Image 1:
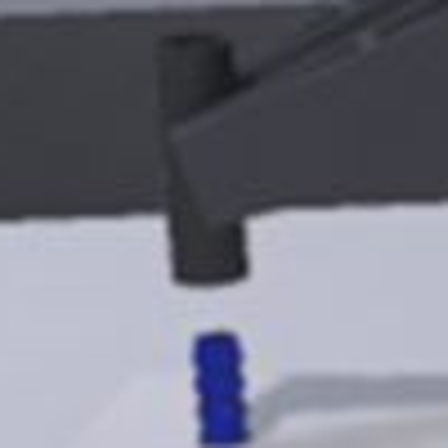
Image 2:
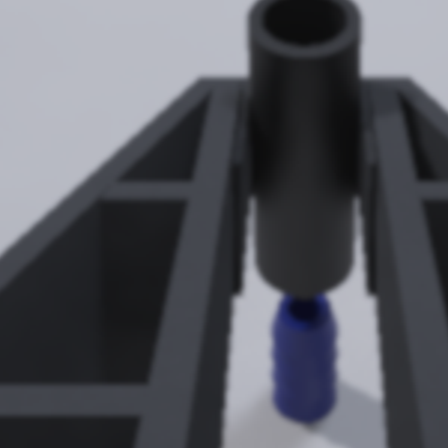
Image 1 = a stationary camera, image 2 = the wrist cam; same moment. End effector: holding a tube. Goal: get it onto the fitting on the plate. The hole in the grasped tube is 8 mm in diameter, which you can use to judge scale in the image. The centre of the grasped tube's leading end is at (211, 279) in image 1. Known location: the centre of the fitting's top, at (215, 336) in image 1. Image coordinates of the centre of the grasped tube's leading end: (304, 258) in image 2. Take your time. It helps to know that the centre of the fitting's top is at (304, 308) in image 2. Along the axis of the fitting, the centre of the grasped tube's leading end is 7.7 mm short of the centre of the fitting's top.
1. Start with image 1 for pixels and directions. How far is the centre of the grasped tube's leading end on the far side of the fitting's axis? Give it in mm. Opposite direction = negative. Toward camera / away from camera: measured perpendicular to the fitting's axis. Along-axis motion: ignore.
0.0
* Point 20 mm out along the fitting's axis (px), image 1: (203, 187)
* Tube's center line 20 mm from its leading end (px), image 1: (198, 128)
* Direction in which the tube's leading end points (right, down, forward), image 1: [0.04, 0.94, 0.35]
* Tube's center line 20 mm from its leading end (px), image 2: (304, 114)
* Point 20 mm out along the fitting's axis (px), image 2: (304, 173)
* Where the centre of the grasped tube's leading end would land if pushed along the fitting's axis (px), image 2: (304, 308)
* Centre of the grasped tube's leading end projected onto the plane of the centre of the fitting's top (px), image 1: (215, 336)
